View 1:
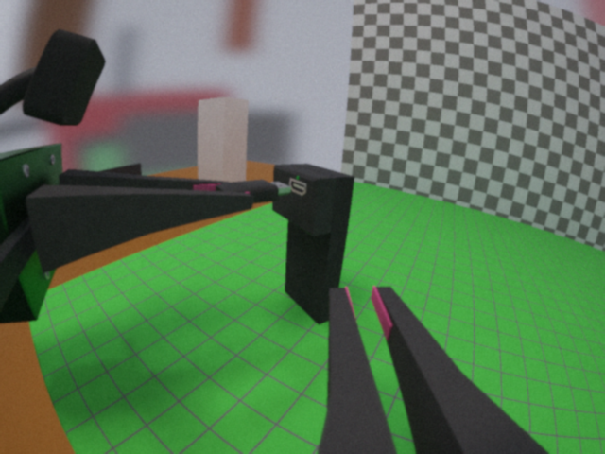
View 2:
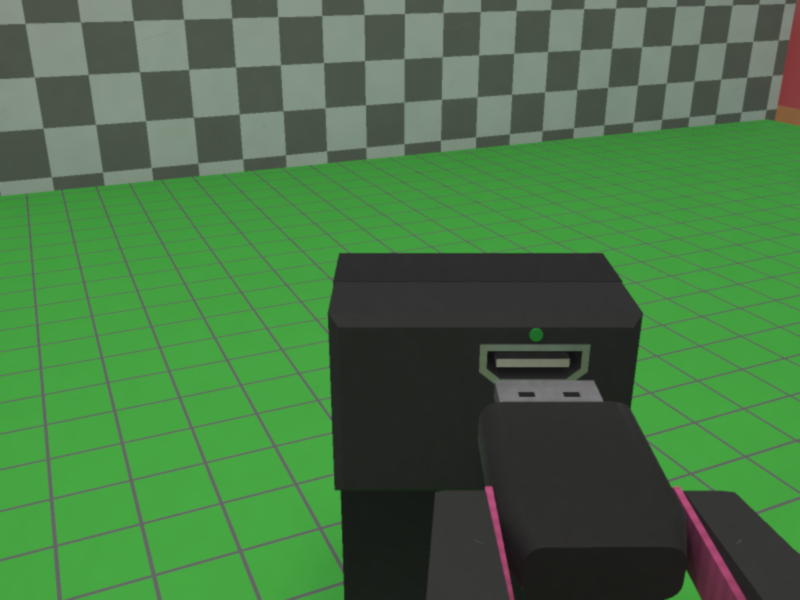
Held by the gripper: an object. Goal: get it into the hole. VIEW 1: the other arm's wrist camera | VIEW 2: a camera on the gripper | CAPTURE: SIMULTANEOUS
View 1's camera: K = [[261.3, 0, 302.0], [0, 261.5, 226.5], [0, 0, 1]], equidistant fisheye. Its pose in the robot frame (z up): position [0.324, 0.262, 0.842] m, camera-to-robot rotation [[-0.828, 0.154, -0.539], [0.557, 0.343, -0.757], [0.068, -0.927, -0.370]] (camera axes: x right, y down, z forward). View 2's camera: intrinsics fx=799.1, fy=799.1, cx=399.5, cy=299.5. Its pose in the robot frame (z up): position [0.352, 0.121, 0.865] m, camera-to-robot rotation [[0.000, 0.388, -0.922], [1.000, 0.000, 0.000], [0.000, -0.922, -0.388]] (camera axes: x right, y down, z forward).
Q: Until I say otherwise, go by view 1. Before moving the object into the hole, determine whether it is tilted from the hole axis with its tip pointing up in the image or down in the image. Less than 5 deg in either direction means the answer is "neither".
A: neither
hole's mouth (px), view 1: (297, 186)
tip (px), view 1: (284, 188)
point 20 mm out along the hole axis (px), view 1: (265, 189)
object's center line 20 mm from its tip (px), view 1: (251, 191)
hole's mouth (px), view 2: (533, 365)
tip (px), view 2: (542, 393)
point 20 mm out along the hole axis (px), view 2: (557, 436)
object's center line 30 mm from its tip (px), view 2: (589, 530)
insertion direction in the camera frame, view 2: [0.00, -0.39, 0.92]
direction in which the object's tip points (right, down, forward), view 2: [0.00, -0.39, 0.92]
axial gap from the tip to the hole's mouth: 8.5 mm
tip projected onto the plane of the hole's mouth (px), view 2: (533, 366)
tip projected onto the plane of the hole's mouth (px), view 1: (297, 187)
